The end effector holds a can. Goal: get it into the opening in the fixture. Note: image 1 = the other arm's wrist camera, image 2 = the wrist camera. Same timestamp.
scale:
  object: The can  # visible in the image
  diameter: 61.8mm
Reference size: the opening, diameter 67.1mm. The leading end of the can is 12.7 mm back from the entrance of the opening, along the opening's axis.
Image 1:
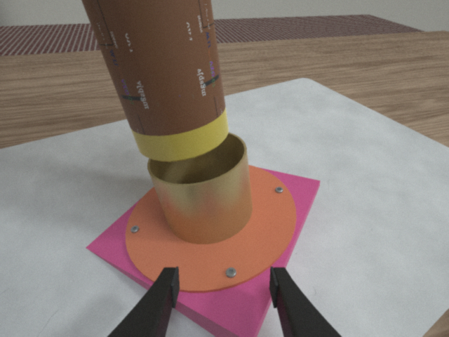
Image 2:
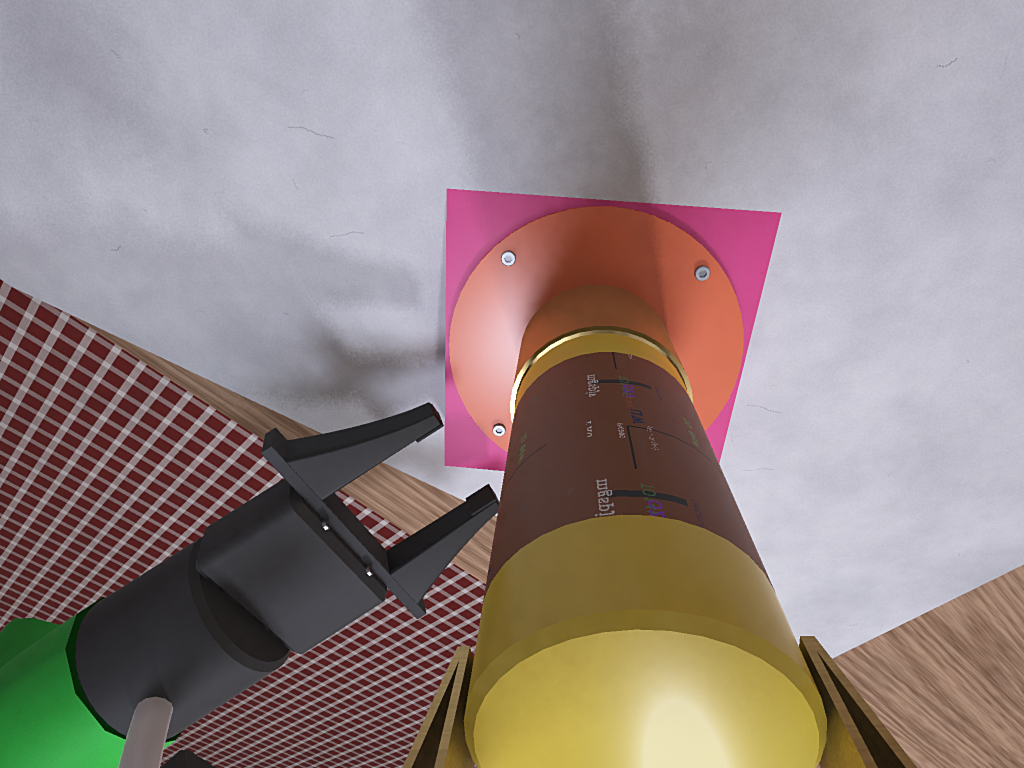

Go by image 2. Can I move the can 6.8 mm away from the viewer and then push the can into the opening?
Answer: Yes. It's already straight, so go ahead.
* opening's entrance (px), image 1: (196, 153)
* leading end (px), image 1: (184, 137)
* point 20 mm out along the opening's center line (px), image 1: (191, 128)
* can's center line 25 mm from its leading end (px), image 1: (175, 102)
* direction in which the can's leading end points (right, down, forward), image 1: [0.13, 0.81, 0.58]
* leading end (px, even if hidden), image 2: (600, 411)
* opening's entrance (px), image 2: (600, 411)
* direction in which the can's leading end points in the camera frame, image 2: [0.08, -0.42, 0.90]
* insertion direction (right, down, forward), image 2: [0.08, -0.42, 0.90]
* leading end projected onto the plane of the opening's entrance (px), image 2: (598, 395)
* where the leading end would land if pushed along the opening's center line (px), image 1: (188, 153)
